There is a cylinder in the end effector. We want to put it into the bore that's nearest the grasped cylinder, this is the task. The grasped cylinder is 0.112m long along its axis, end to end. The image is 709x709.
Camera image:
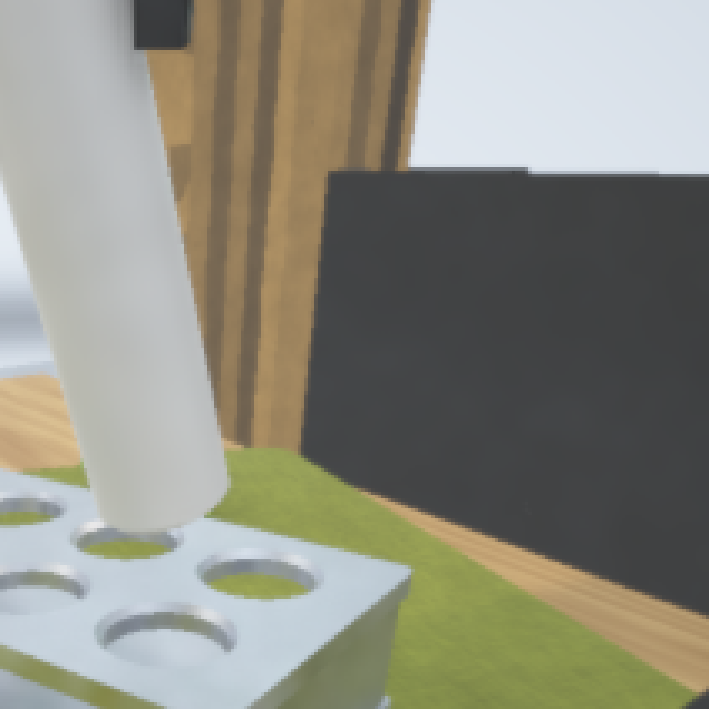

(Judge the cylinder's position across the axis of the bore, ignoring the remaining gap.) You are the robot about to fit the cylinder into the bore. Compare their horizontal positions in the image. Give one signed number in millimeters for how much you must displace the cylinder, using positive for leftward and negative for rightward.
-1.2 mm
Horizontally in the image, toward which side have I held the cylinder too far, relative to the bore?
The left.
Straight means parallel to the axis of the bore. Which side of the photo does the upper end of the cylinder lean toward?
The left.
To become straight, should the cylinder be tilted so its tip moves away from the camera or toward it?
It should be tilted so its tip moves toward the camera.
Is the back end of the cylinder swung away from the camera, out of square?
No
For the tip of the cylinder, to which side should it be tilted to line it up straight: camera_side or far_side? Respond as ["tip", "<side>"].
["tip", "camera_side"]
